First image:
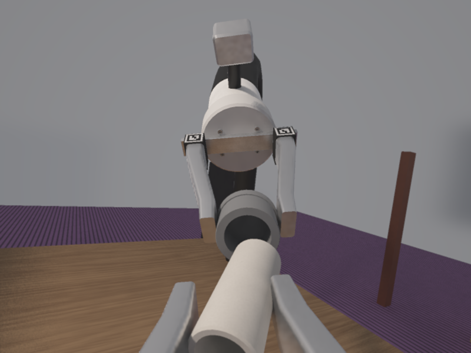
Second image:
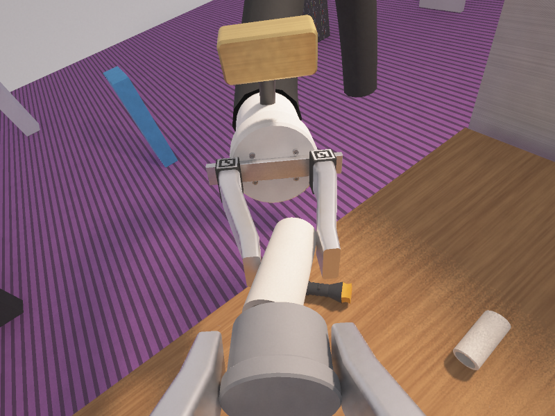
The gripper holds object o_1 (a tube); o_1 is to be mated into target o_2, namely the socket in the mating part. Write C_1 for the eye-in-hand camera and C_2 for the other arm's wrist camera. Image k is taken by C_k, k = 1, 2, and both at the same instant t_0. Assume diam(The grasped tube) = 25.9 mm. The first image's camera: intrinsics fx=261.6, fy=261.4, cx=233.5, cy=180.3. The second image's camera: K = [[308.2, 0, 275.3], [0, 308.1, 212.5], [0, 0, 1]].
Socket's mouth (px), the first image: (247, 237)
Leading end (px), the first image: (256, 260)
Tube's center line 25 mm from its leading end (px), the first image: (245, 291)
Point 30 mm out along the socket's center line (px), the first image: (248, 268)
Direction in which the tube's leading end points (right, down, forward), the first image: [0.28, -0.28, 0.92]
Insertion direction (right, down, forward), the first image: [0.04, -0.27, 0.96]
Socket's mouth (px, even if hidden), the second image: (279, 330)
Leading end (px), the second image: (270, 318)
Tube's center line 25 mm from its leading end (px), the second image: (282, 276)
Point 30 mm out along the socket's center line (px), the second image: (279, 273)
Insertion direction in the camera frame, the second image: [0.00, 0.60, -0.80]
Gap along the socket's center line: 11 mm
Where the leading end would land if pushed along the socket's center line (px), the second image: (269, 342)
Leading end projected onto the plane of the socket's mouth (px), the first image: (256, 249)
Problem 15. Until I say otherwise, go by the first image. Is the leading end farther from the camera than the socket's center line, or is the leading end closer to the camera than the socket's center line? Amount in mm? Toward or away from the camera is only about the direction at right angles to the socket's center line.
8 mm farther
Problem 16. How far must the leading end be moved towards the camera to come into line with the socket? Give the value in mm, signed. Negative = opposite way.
8
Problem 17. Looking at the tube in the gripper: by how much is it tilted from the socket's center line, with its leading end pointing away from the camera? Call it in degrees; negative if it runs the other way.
-0.6
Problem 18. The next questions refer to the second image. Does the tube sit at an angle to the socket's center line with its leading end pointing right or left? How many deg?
13.8 deg left
